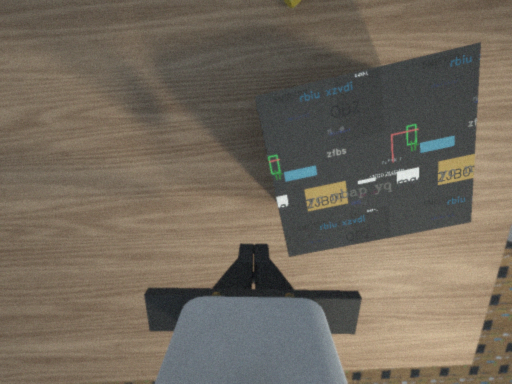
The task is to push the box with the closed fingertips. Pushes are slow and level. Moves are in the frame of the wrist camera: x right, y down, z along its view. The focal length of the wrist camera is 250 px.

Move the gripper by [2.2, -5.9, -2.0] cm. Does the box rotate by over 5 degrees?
Yes
